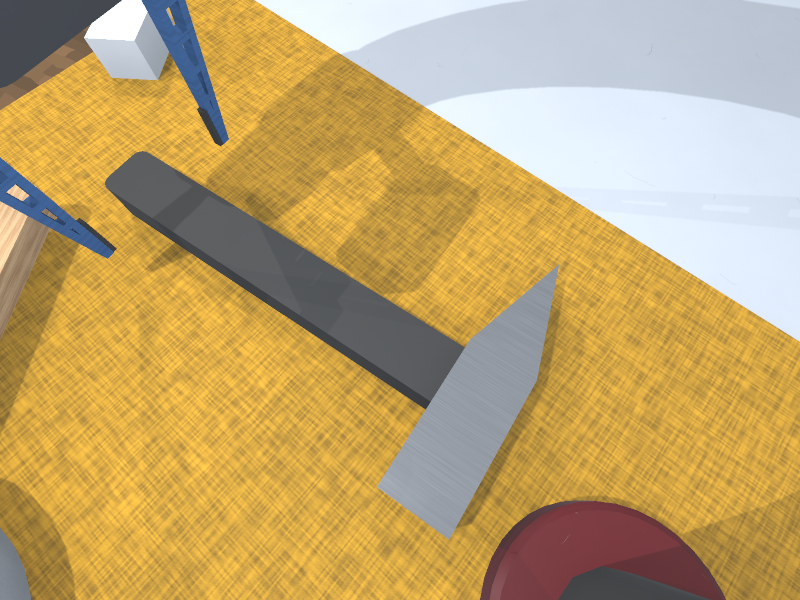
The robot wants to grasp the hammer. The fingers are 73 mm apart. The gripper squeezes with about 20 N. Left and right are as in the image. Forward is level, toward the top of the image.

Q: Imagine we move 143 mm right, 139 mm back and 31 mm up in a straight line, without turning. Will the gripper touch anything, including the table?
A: No.
